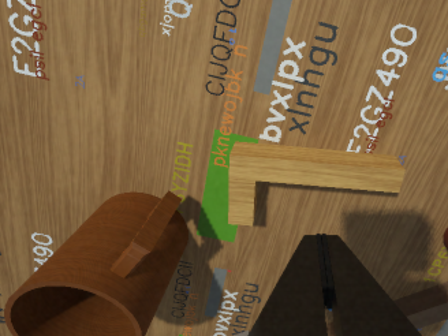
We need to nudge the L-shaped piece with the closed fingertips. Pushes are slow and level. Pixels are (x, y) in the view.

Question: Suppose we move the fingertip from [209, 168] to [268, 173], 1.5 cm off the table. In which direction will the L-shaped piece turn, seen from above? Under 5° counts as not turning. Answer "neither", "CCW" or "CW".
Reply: neither
